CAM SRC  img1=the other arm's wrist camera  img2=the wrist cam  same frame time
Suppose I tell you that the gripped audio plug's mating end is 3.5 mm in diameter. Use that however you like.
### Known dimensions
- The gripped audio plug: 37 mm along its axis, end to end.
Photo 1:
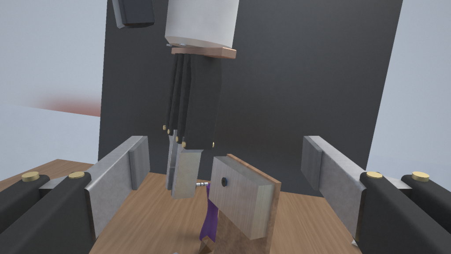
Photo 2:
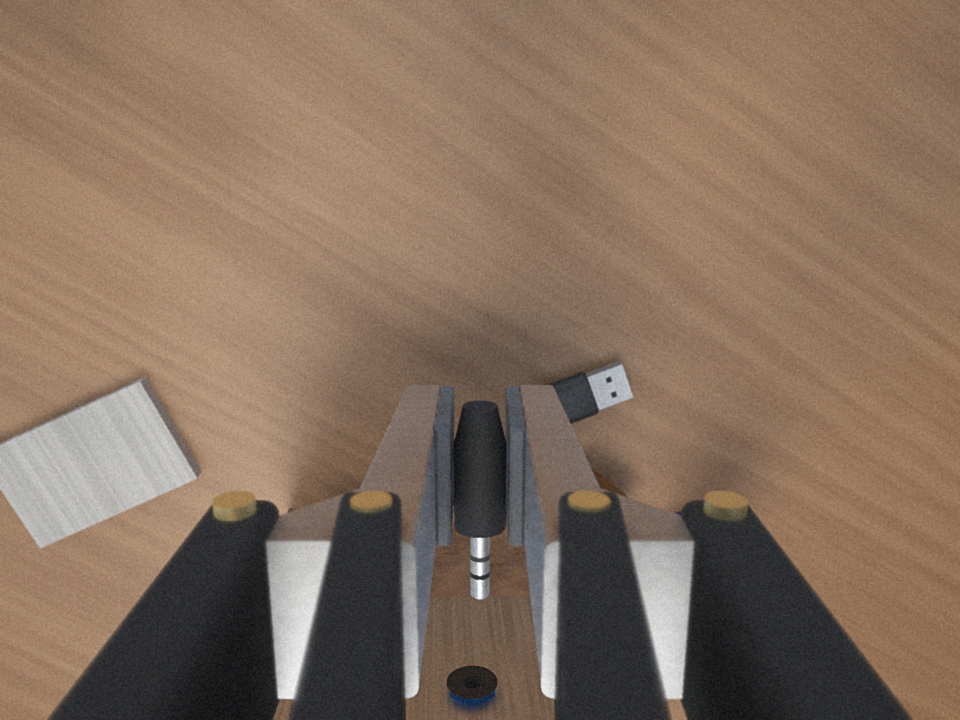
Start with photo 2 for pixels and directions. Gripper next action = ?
Shift the gripped audio plug 0.15 cm left and 0.14 cm closer to the camera. Then guide it straight in.
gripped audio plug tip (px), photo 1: [207, 183]
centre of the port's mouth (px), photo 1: [223, 182]
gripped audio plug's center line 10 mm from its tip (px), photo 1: [198, 184]
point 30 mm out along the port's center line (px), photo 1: [196, 184]
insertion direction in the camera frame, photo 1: [0.87, 0.04, 0.50]
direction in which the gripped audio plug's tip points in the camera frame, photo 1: [0.87, 0.04, 0.50]
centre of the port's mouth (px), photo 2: [472, 681]
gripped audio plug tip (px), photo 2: [480, 595]
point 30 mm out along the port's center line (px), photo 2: [471, 536]
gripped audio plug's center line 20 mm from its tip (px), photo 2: [480, 495]
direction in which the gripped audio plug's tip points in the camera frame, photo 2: [0.00, 0.97, 0.26]
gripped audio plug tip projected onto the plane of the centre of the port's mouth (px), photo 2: [480, 677]
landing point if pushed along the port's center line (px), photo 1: [222, 182]
